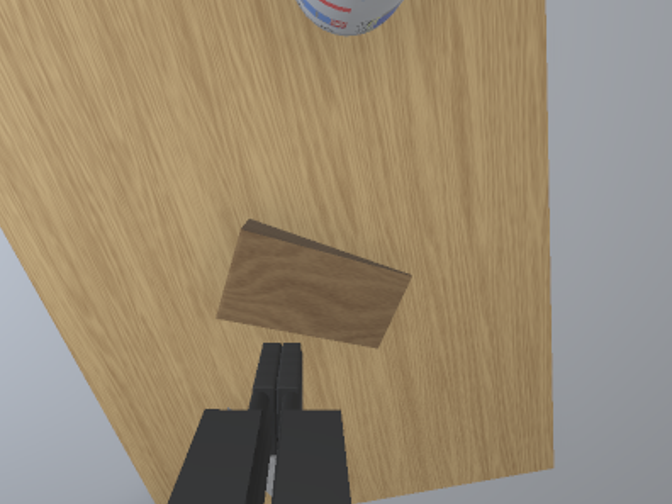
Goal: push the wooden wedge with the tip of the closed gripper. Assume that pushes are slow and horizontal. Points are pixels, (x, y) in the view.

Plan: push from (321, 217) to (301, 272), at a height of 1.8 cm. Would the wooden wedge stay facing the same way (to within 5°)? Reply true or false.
true
